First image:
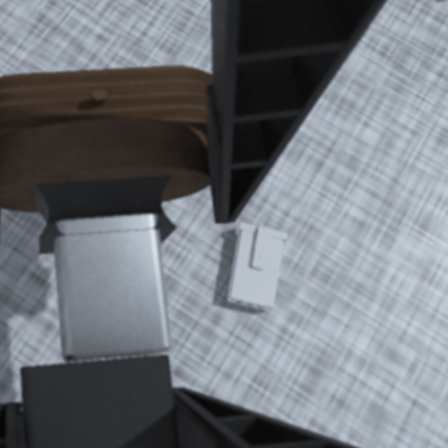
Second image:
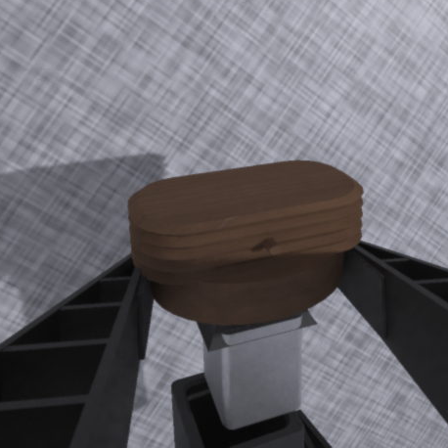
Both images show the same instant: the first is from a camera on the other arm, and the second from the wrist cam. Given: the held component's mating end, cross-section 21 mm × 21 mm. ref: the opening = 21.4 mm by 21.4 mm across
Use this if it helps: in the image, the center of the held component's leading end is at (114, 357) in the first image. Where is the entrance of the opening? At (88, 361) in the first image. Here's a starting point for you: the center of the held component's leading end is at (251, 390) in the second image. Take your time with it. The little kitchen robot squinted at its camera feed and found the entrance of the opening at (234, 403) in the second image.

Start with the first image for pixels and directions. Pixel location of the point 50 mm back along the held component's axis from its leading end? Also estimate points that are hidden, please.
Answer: (93, 125)

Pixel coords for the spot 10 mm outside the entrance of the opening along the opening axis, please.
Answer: (84, 311)

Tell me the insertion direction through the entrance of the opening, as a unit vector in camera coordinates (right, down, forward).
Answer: [0.08, 0.97, -0.24]

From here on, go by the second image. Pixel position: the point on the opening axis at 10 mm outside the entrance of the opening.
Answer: (233, 370)

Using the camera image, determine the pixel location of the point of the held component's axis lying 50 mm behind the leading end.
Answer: (247, 216)

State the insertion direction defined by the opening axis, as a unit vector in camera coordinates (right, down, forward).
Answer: [0.02, 0.97, 0.23]

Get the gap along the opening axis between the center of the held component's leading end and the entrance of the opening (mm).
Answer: 0.4 mm

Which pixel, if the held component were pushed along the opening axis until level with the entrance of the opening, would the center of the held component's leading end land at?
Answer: (251, 391)

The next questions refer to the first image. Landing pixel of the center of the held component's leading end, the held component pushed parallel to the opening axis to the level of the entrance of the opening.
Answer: (114, 359)

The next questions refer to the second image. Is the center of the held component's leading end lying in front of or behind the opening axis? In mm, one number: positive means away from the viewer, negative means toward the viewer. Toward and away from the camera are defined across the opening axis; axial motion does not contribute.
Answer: 3.9

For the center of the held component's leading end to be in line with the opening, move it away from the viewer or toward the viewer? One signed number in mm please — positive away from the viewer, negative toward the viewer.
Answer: -3.9

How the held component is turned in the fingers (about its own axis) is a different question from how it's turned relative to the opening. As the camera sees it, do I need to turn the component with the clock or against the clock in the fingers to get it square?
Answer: with

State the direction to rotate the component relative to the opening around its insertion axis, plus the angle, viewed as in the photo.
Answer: counterclockwise, 1.5°

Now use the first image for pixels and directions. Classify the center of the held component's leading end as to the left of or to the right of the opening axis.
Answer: Right

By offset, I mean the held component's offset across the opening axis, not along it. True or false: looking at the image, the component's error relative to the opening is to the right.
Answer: True
